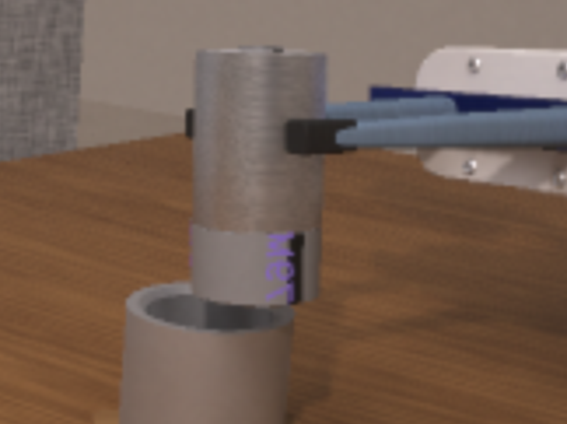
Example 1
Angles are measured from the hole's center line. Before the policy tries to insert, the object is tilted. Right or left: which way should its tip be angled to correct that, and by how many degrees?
Left, 3 degrees
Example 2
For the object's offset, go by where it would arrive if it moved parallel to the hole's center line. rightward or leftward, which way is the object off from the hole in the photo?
rightward
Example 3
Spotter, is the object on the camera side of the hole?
Yes
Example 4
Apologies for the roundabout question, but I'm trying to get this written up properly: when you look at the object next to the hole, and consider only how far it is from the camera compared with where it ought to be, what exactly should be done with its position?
Move it farther from the camera
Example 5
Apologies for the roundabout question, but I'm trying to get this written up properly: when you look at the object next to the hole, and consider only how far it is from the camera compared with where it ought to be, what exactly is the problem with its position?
It's too close to the camera
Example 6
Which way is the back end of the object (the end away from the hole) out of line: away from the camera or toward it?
Away from the camera
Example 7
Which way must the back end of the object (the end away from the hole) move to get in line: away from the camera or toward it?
Toward it
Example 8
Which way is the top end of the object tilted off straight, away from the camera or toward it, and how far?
Away from the camera, 4 degrees
